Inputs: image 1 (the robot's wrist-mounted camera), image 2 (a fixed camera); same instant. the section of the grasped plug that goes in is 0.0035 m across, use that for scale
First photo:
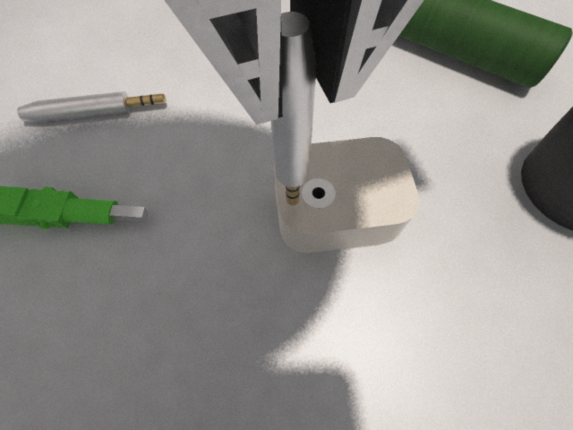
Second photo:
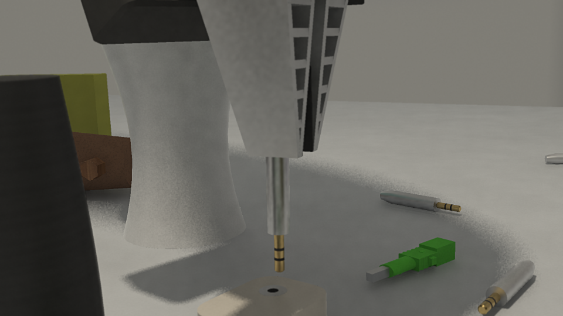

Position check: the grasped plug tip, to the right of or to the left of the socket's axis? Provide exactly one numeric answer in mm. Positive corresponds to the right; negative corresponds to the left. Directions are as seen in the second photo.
+2

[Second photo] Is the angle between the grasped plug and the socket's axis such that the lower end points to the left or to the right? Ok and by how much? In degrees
1° left

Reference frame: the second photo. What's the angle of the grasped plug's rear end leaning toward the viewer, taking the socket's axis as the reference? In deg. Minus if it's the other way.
-1

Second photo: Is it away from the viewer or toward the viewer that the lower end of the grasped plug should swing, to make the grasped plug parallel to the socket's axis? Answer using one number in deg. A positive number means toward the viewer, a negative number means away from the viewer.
-1

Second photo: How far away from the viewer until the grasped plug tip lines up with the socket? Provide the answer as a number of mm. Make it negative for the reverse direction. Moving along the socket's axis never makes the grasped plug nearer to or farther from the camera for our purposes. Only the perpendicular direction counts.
-8
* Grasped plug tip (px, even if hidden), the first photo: (292, 200)
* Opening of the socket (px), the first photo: (318, 193)
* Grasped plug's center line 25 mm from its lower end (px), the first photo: (292, 143)
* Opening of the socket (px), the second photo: (273, 290)
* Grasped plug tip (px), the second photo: (279, 271)
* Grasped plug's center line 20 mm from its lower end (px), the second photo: (278, 214)
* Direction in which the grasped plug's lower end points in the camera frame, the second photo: [0.02, 0.99, 0.17]
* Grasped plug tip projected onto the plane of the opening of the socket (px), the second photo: (280, 281)
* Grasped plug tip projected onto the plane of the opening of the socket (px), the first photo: (292, 206)
